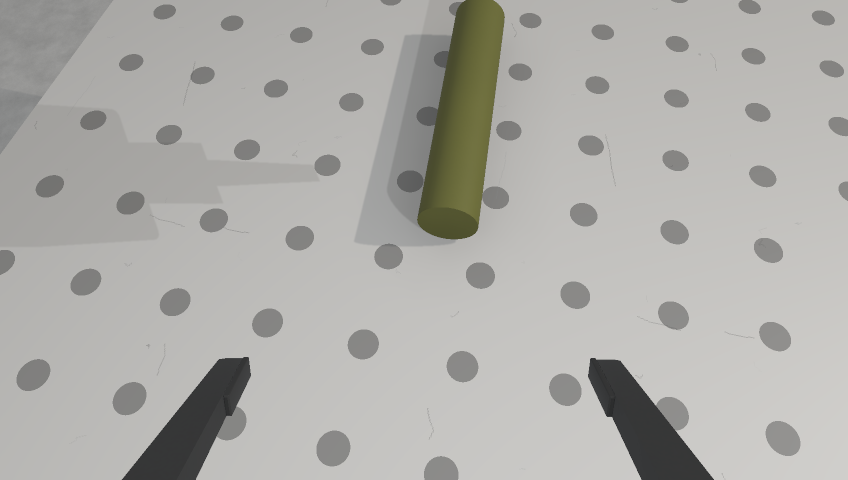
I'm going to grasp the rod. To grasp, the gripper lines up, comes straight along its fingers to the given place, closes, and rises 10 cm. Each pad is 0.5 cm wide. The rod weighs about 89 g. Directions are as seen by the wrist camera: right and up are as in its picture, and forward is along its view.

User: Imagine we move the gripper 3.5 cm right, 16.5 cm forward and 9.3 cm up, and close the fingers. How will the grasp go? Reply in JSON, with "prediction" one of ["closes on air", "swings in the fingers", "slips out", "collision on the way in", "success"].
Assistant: {"prediction": "success"}

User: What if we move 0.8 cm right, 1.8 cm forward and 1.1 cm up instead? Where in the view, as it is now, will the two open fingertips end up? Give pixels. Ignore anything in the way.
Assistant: (302, 311) and (600, 312)

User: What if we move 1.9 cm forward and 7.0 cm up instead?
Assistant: (272, 91) and (568, 92)
